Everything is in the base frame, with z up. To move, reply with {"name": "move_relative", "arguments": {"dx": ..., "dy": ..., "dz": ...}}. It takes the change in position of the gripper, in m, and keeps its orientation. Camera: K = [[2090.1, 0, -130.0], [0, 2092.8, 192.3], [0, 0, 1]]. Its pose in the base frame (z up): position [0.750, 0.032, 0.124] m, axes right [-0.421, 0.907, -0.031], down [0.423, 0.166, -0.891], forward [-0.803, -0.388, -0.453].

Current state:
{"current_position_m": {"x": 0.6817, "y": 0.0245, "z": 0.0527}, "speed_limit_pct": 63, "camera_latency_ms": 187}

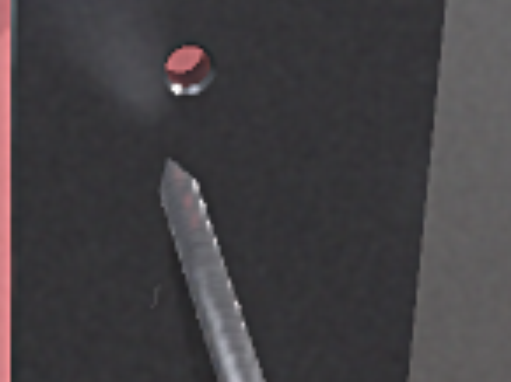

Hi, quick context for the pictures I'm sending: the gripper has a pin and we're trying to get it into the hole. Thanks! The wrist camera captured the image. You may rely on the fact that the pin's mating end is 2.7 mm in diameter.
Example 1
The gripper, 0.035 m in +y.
{"name": "move_relative", "arguments": {"dx": 0.0000, "dy": 0.0350, "dz": 0.0000}}
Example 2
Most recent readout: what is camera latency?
187 ms
